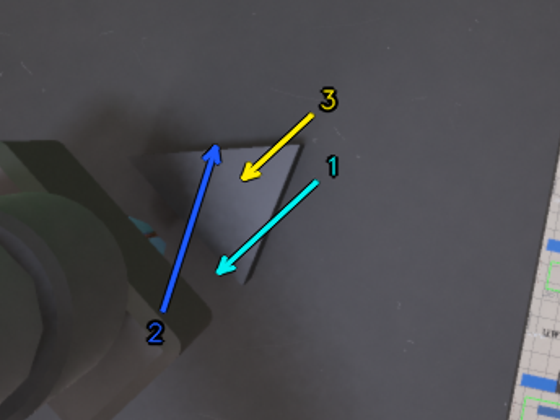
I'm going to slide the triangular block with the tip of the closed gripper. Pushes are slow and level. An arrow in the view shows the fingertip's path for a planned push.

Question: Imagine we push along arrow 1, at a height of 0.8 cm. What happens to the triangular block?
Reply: It slides, and turns clockwise by about 20° (seen from above).
